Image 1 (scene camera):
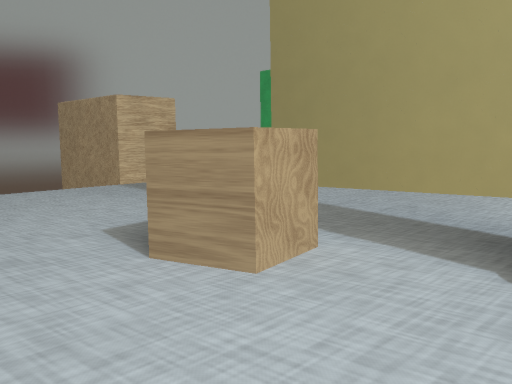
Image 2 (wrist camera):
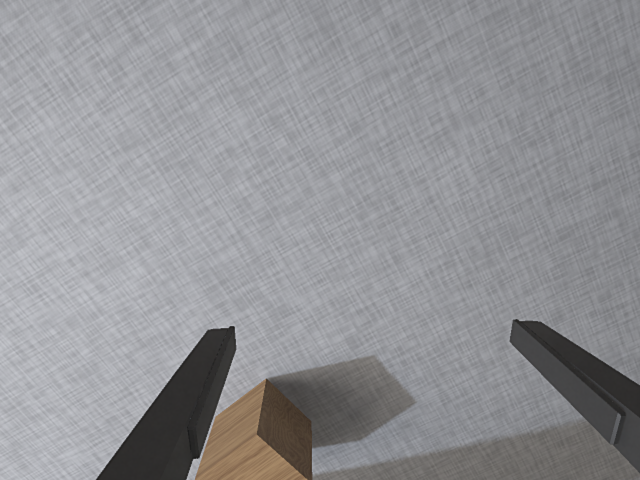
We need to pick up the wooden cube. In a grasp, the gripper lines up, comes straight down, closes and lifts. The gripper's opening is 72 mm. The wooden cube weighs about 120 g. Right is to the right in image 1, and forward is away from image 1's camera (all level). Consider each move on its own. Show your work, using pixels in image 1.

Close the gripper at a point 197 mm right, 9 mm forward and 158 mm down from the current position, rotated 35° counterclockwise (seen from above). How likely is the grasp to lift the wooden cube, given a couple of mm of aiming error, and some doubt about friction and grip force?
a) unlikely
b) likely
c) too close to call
Open fingertips: [194, 218] and [313, 231]
Their height above the table: 12 mm
Way in: clear.
The fingers overlap it by 46 mm from their tips.
Width at the pads: 58 mm
Once gripped, the pads press on it head-on.
Weight: about 120 g
Center of mass: [235, 191], 8 mm horizontally from the middle of where it's gripped
The pads can hold that.
Answer: b

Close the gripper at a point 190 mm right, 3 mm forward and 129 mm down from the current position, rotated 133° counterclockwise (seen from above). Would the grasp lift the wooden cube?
Open fingertips: [187, 169] and [266, 161]
Their height above the table: 42 mm
Way in: clear.
The fingers overlap it by 16 mm from their tips.
Width at the pads: 58 mm
Once gripped, the pads press on it about 5° from head-on.
Weight: about 120 g
Center of mass: [235, 191], 1 mm horizontally from the middle of where it's gripped
The pads can hold that.
Answer: Yes.

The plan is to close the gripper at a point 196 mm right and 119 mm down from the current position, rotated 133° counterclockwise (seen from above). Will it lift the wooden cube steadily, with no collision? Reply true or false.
Open fingertips: [200, 143] and [278, 142]
Their height above the table: 52 mm
Way in: clear.
The fingers overlap it by 6 mm from their tips.
Width at the pads: 58 mm
Once gripped, the pads press on it about 5° from head-on.
Weight: about 120 g
Center of mass: [235, 191], 6 mm horizontally from the middle of where it's gripped
The pads can hold that.
Answer: true
